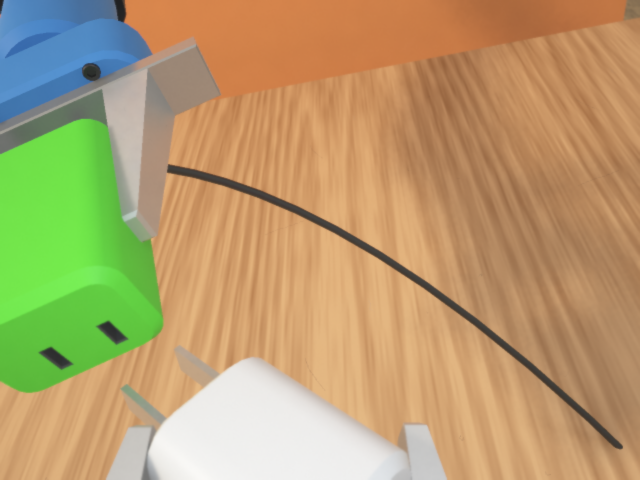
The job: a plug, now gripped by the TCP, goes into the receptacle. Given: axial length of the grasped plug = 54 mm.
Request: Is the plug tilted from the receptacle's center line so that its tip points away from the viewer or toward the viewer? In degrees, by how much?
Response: Away, 17°
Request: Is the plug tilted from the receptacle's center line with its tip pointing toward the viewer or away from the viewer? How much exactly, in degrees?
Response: Away, 17°
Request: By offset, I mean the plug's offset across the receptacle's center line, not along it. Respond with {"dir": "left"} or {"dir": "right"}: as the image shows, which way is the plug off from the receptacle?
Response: {"dir": "right"}
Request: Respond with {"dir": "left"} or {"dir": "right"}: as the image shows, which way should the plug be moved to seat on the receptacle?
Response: {"dir": "left"}
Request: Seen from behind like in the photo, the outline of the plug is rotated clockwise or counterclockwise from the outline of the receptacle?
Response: clockwise
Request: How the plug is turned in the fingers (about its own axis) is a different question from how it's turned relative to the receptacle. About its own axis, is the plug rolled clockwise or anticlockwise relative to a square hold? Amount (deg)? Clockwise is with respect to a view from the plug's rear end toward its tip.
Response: Anticlockwise, 9°
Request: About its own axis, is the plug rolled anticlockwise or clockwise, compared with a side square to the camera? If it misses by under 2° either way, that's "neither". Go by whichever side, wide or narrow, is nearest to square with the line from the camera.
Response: Clockwise
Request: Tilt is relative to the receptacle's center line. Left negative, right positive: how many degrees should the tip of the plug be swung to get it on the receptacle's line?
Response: 28°
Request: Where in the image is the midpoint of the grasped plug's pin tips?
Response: [153, 375]
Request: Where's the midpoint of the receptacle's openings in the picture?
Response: [84, 345]
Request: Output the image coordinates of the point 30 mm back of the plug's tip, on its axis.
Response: [255, 457]
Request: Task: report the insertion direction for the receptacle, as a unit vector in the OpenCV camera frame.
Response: [-0.31, -0.66, 0.68]
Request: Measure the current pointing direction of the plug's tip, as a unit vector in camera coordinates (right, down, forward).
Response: [-0.75, -0.32, 0.58]
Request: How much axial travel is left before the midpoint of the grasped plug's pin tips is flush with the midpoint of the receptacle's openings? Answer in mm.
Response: 10.1 mm
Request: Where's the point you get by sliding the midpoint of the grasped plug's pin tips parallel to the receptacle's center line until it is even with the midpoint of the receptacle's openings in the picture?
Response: [148, 336]
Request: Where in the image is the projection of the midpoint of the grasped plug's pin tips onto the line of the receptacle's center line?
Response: [85, 386]
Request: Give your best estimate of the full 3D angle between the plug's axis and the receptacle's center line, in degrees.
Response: 33°
